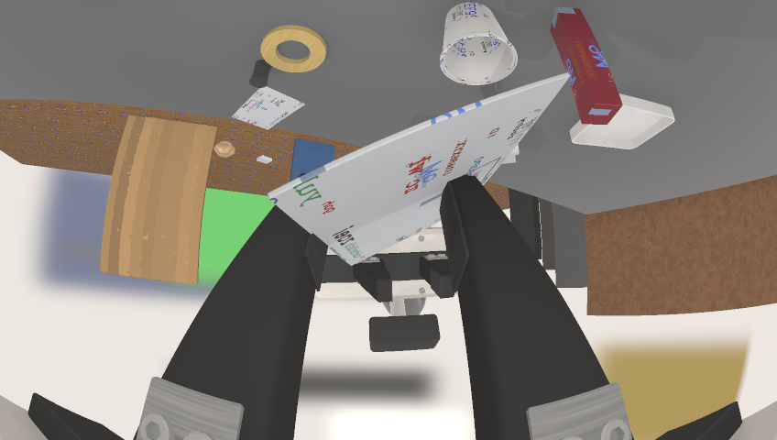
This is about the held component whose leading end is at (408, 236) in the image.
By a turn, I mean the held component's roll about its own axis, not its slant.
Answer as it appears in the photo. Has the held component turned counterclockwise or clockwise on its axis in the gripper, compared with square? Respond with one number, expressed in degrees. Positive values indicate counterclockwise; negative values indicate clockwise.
28
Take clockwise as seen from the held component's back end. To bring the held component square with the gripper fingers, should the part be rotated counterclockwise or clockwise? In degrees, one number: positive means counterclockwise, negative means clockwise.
-28
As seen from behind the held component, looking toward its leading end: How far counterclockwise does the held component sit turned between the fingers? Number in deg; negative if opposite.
28
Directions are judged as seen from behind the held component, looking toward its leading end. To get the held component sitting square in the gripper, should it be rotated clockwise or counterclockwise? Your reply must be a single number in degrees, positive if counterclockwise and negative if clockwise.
-28
